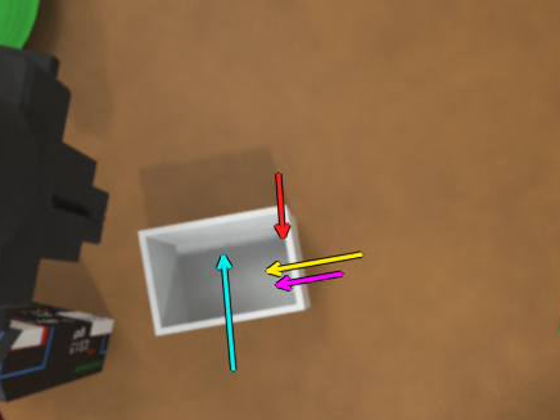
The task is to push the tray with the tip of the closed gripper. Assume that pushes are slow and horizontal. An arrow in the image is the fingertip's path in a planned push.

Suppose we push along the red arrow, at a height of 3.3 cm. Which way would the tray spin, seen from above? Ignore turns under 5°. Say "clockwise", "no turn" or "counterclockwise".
clockwise

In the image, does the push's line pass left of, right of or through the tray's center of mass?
Right of it

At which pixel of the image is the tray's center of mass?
(233, 272)

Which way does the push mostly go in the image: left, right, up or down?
down
